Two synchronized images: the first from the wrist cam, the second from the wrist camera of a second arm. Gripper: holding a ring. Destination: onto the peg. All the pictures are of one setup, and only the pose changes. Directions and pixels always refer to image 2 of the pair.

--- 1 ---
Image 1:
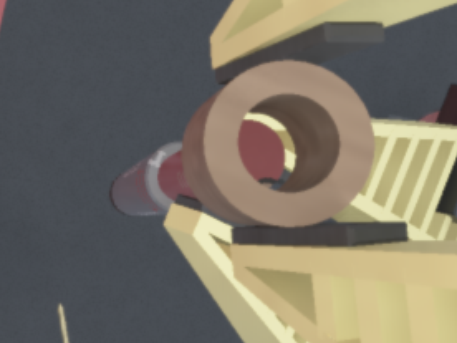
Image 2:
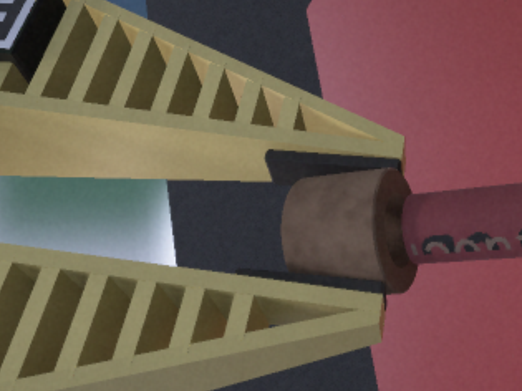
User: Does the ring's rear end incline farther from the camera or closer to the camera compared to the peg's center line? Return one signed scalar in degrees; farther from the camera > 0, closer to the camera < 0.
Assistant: 0
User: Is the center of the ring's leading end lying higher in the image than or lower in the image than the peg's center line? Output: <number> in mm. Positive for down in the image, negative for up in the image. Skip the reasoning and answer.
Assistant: 0.0

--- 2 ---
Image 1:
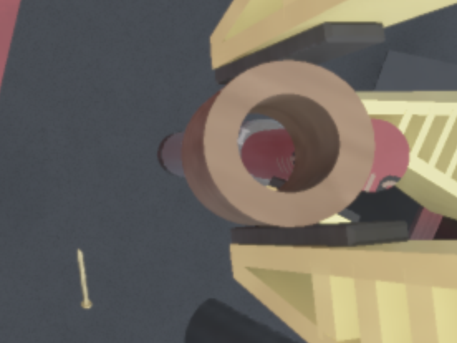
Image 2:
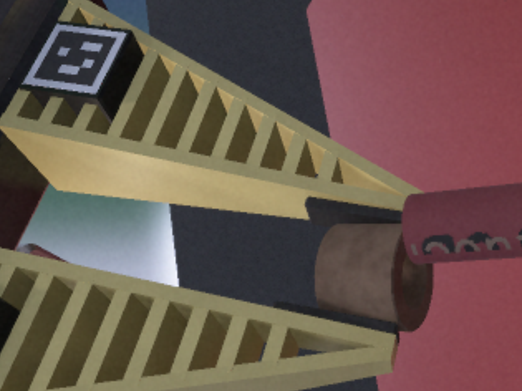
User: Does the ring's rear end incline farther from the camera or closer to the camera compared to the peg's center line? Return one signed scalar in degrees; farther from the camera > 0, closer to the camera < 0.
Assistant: 3
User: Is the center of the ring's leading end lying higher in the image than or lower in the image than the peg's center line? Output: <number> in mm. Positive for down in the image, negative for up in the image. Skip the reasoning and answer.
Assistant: 7.6

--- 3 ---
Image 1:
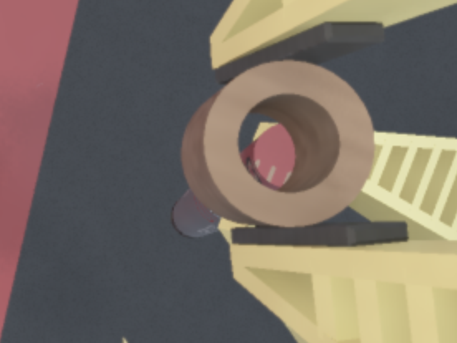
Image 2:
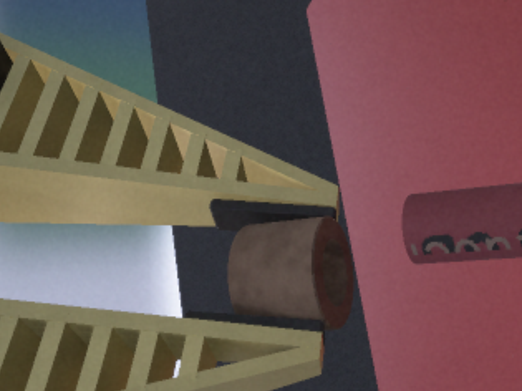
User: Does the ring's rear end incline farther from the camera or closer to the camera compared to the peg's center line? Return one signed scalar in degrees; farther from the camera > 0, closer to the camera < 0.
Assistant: -6
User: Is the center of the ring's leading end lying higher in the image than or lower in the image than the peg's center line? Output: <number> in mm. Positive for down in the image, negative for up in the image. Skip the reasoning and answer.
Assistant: 5.7
